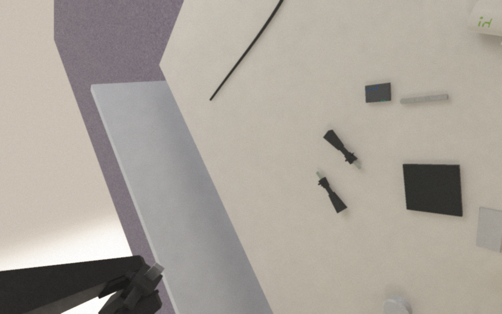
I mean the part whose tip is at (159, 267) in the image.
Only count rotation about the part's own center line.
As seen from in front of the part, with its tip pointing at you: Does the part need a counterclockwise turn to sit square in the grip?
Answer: No
